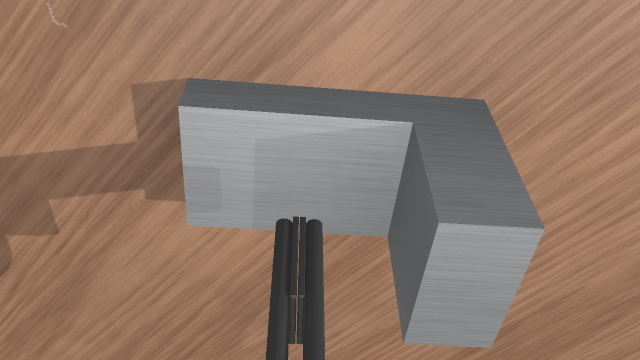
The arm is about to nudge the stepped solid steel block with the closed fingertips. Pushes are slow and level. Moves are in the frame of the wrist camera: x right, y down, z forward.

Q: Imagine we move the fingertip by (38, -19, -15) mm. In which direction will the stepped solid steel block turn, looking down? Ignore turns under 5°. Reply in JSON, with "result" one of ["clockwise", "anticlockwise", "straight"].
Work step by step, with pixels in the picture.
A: The push goes from (298, 240) to (491, 148).
In the picture, it goes mostly right.
The center of mass is at (378, 190). Projected to the push's height, it's at (385, 245).
The push's line passes above the center of mass.
Pushing right, above the center of mass, turns it clockwise.
Answer: {"result": "clockwise"}

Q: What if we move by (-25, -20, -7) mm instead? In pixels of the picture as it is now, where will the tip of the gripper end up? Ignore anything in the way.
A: (176, 148)
